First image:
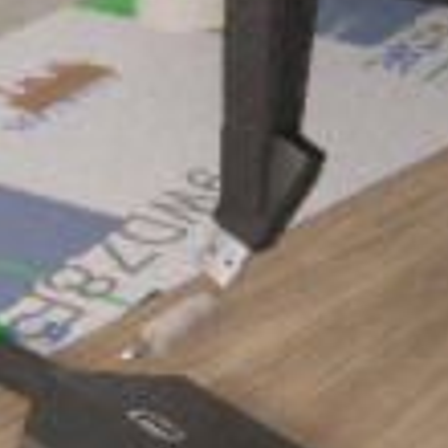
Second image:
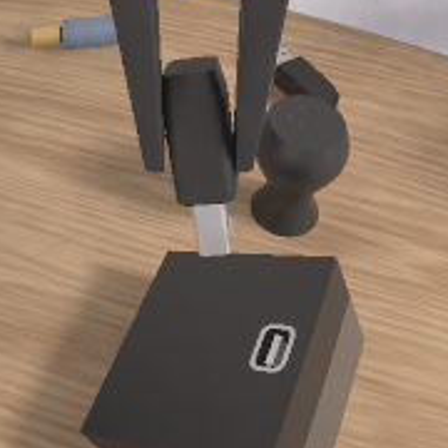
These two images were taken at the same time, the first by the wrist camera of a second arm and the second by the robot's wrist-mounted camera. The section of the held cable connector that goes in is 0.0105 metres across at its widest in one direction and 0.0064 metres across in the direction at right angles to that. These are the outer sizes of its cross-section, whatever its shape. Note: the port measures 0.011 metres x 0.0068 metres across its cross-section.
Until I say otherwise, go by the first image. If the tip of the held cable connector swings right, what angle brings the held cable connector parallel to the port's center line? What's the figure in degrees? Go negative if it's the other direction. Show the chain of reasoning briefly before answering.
Tip at (215, 272)
30 mm back along its center line: (284, 166)
If it were straight, that would be at (261, 145)
The difference has a component of 27.9 px right
At about 4.68 px/mm, that's 27.9 / 4.68 = 6.0 mm
Its back end leans asin(6.0 / 30) = 12° that way, so its tip points left
Answer: 12
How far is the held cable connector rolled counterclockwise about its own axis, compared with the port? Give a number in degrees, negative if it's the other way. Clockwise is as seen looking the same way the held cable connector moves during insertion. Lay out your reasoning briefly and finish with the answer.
Across its tip, its midline runs from (197, 258) to (233, 287)
Matched to the port, that would run from (202, 257) to (228, 288)
So it's rolled about 20° counterclockwise
Answer: 20
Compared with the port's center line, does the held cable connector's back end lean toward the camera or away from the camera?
Toward
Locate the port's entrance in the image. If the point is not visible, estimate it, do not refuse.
(155, 425)
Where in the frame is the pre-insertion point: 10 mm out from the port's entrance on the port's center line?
(170, 385)
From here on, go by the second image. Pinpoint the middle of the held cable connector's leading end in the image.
(216, 243)
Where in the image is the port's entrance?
(272, 347)
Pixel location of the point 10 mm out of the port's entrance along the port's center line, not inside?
(260, 323)
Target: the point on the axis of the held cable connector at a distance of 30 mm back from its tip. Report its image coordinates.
(195, 100)
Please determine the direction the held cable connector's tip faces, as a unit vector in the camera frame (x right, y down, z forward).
[0.13, 0.85, 0.52]
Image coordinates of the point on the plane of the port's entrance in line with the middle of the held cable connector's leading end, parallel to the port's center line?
(270, 346)
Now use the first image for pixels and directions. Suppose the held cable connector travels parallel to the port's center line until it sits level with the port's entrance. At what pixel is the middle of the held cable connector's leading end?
(158, 425)
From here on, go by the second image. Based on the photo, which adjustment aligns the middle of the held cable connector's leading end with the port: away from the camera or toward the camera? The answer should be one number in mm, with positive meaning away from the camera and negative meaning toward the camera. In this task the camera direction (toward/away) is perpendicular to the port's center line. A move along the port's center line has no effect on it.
-0.7
